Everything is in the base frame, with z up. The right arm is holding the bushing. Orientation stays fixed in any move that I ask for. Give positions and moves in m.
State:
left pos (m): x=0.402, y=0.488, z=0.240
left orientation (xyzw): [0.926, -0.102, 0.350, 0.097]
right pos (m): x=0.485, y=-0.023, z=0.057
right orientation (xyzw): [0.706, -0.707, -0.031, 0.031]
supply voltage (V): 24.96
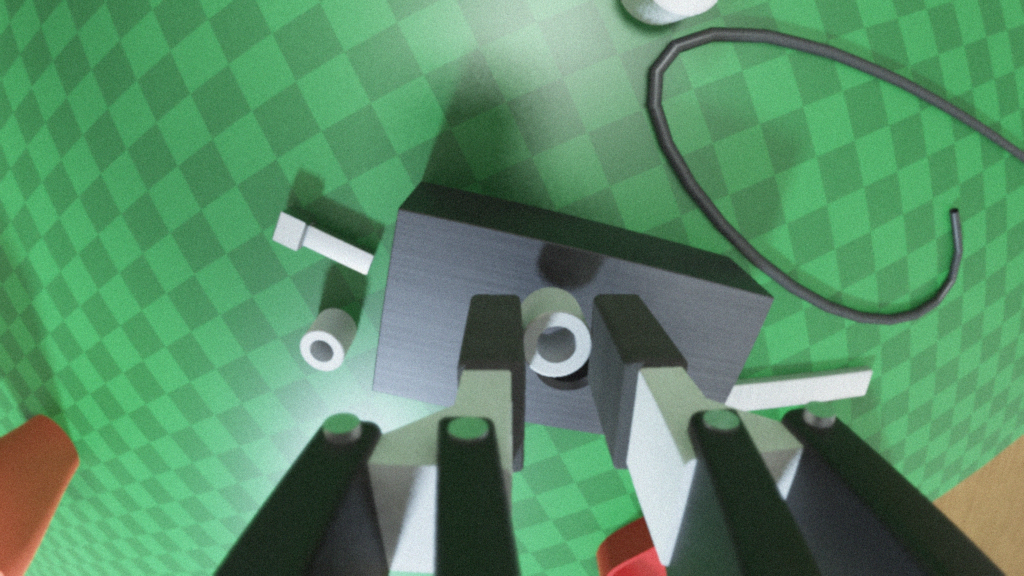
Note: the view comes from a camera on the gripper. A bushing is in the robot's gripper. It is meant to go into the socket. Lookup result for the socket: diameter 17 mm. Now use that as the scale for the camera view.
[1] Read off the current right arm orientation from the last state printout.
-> [0.706, -0.707, -0.031, 0.031]

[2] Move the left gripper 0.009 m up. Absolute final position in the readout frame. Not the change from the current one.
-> x=0.402, y=0.488, z=0.249
